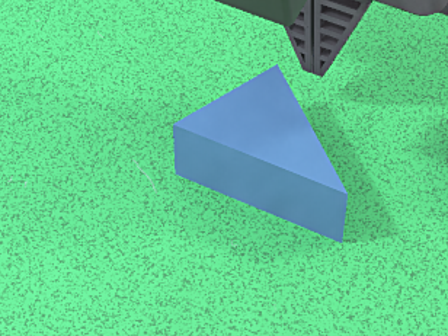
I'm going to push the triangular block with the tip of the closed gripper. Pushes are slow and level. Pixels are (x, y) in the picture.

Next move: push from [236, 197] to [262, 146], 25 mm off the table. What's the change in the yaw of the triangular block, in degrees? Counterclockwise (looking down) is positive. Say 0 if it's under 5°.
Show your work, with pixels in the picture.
In the picture, it goes mostly up.
The center of mass is at [263, 150]. Projected to the push's height, it's at [264, 139].
The push's line passes through the center of mass.
Pushing up, through the center of mass, slides it with almost no turn.
Answer: 0
